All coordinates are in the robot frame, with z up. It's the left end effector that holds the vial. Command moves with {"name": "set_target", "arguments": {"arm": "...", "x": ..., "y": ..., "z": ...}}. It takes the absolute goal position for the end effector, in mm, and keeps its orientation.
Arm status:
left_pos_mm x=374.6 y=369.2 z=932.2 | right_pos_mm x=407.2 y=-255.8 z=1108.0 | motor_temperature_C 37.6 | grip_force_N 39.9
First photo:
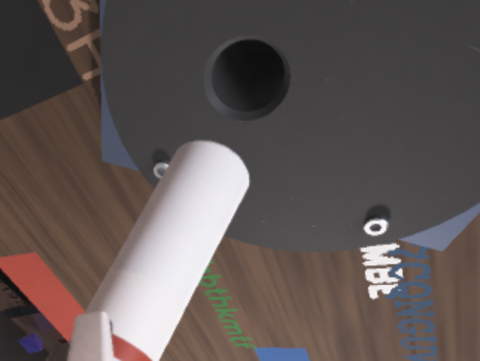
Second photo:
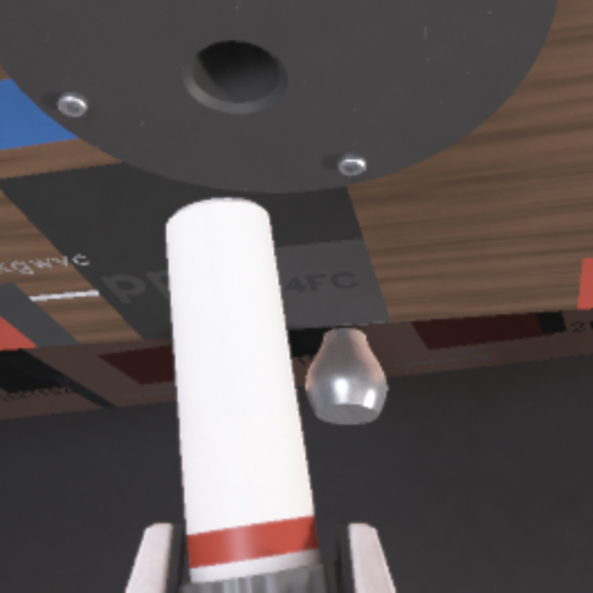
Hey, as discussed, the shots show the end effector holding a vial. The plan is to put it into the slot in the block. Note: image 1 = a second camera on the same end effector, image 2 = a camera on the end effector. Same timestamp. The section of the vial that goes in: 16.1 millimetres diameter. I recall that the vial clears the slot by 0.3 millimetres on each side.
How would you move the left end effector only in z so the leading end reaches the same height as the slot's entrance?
{"name": "set_target", "arguments": {"arm": "left", "x": 374.6, "y": 369.2, "z": 900.9}}
